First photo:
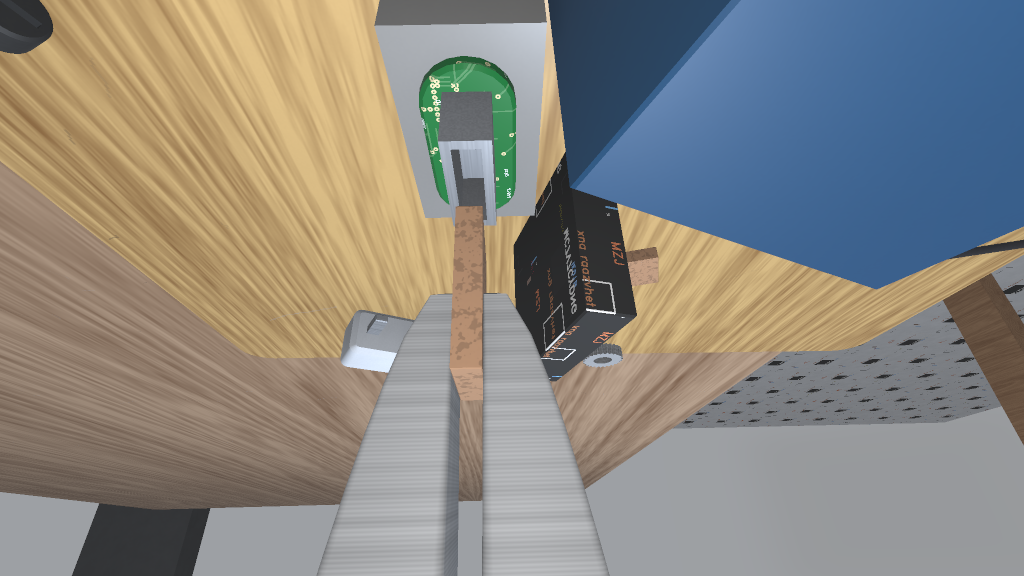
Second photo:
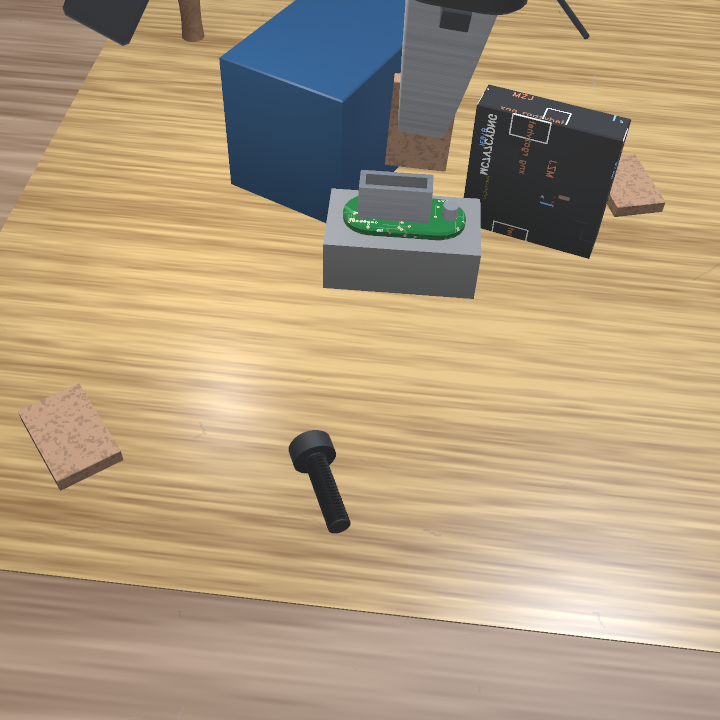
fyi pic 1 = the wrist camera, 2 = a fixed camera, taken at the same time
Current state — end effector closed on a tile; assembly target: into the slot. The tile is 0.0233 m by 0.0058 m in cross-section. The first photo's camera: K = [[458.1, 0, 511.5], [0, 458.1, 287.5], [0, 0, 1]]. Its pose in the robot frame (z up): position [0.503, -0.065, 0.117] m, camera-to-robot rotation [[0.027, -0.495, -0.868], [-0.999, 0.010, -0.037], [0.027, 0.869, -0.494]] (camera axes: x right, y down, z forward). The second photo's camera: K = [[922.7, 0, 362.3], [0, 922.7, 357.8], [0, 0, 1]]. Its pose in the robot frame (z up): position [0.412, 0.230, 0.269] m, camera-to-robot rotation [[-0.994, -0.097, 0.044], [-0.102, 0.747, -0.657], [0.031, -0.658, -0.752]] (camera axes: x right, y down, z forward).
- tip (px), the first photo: [472, 235]
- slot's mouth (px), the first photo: [470, 188]
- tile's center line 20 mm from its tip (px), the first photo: [471, 312]
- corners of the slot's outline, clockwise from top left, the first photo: [450, 149], [481, 149], [487, 220], [461, 220]
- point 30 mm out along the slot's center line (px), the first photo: [467, 301]
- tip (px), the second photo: [415, 164]
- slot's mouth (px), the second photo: [396, 181]
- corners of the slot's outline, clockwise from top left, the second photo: [366, 173], [427, 178], [427, 188], [365, 184]
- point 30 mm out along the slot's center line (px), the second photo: [401, 115]
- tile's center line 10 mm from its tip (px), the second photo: [418, 142]
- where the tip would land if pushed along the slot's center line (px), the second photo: [413, 182]
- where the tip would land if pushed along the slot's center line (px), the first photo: [473, 207]
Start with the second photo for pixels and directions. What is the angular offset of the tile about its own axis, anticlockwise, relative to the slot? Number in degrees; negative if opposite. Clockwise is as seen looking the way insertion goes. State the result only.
-1.0
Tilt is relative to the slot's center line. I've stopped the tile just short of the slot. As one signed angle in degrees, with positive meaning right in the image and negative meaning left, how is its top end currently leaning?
2.2°
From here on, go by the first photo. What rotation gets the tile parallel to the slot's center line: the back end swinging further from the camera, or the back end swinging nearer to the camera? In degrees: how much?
2.2° nearer
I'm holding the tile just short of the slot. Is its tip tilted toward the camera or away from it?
Toward the camera.
